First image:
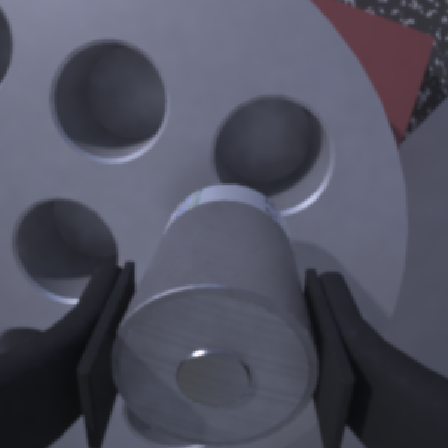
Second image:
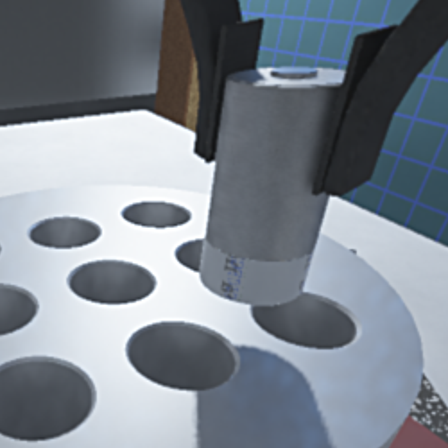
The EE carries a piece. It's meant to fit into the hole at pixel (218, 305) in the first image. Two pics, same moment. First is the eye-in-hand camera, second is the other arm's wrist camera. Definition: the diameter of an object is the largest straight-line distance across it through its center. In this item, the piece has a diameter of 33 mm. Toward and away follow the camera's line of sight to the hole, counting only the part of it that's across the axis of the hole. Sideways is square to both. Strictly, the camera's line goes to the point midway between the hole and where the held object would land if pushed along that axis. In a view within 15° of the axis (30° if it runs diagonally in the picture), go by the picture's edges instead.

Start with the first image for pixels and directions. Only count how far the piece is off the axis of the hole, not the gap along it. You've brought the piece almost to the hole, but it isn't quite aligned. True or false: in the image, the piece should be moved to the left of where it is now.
True
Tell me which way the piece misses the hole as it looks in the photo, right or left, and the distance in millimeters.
Right, 2.1 millimeters
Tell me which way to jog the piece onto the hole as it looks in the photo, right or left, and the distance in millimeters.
Left, 2.1 millimeters
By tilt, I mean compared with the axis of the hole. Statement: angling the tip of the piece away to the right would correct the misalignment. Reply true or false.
false
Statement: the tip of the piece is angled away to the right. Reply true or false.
true
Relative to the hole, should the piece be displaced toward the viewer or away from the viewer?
Away from the viewer
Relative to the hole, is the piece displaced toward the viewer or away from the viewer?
Toward the viewer
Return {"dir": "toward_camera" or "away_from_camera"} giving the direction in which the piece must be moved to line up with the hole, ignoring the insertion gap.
{"dir": "away_from_camera"}
